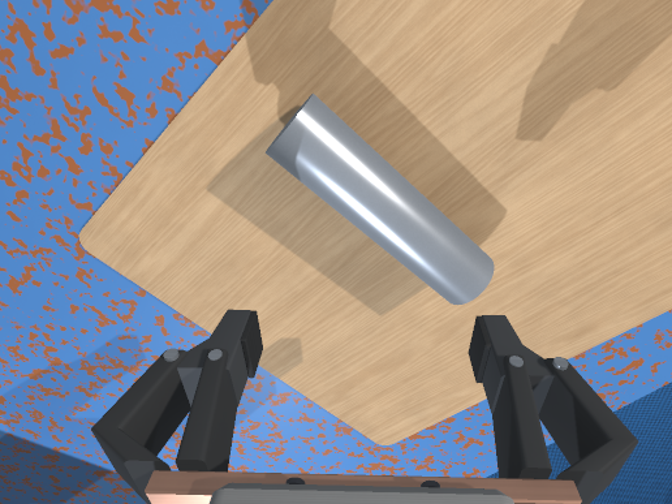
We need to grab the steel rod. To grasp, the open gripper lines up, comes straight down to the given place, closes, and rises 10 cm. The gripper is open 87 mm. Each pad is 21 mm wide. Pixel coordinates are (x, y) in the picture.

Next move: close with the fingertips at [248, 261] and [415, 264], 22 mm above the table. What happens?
A finger hits the steel rod on the way in.
